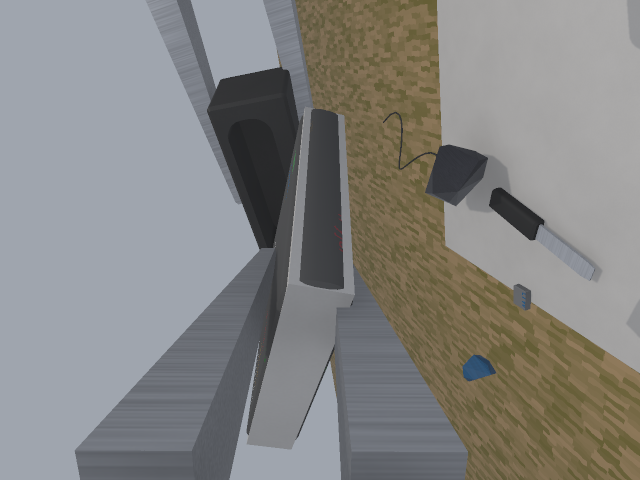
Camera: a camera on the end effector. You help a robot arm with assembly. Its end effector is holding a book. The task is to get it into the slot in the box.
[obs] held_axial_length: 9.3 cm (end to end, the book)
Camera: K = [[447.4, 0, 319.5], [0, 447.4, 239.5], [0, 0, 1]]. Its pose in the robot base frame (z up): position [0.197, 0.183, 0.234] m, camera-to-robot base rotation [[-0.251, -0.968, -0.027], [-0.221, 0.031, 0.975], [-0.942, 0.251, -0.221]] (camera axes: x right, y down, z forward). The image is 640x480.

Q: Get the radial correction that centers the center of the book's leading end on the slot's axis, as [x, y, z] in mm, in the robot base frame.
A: [-5.8, 12.4, 16.6]
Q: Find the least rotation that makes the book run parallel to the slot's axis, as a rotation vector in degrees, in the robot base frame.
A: [1, -1, 0]
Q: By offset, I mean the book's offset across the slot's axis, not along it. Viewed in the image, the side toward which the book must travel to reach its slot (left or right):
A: Left
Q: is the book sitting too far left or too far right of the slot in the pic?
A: too far right
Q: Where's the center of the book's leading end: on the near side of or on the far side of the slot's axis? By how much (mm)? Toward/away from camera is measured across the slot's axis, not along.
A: Near side, 15 mm
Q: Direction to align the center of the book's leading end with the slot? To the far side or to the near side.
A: Far side
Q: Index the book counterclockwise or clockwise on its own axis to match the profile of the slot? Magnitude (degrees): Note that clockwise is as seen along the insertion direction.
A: Counterclockwise, 24.0°
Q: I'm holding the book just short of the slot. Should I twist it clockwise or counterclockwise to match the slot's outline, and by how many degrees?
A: Counterclockwise, 24.0 degrees.
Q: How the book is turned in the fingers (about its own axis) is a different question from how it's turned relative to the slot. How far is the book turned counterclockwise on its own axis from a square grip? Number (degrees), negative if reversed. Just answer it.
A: -12.5
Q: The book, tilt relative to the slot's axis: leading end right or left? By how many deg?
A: Right, 1.0°
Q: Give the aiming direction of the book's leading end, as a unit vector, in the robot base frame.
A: [0.60, 0.72, -0.35]
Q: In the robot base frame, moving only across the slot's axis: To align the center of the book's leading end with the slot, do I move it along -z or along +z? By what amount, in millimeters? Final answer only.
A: +z, 17 mm
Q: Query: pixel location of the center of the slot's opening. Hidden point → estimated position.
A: (270, 198)
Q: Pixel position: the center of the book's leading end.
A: (304, 193)
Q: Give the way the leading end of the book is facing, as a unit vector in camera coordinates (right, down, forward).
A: [0.02, -0.65, 0.76]
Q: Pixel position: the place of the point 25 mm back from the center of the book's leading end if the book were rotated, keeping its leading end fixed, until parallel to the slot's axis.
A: (302, 229)
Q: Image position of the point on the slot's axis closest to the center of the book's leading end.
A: (268, 217)
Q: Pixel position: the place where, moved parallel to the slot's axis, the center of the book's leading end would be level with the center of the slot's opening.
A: (305, 175)
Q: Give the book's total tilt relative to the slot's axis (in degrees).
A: 1.0°
